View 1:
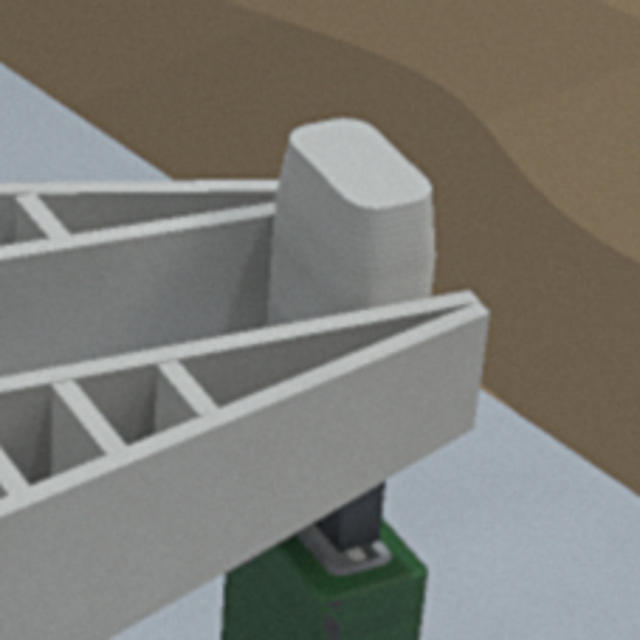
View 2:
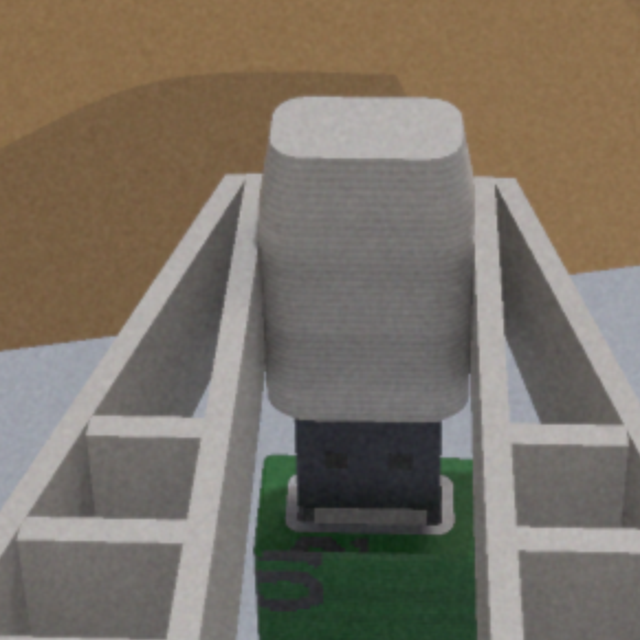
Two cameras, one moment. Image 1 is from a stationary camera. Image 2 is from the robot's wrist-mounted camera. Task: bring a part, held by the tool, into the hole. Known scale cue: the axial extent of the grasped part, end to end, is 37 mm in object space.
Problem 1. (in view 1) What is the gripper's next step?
It's lined up and straight, so guide it straight in.

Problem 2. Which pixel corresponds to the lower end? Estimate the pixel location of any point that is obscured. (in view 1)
(328, 513)

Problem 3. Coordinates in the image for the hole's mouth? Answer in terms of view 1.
(328, 526)

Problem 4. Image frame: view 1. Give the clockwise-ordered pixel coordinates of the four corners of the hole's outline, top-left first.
(275, 495), (318, 484), (382, 557), (337, 570)

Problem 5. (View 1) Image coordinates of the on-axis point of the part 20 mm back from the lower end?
(344, 333)

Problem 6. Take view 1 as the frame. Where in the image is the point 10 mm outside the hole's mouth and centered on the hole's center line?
(336, 439)

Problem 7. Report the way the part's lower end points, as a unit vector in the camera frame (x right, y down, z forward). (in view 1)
[-0.11, 0.74, 0.67]

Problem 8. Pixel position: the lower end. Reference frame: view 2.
(369, 490)

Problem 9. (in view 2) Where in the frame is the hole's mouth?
(370, 503)

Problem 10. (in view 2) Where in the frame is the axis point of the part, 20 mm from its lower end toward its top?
(368, 308)

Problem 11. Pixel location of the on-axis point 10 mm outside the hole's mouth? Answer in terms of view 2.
(369, 415)

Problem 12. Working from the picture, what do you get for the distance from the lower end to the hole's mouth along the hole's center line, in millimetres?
1.5

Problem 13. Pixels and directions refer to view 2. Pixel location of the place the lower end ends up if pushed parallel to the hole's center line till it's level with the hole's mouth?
(369, 503)

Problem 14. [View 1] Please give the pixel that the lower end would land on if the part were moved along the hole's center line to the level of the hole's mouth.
(327, 526)
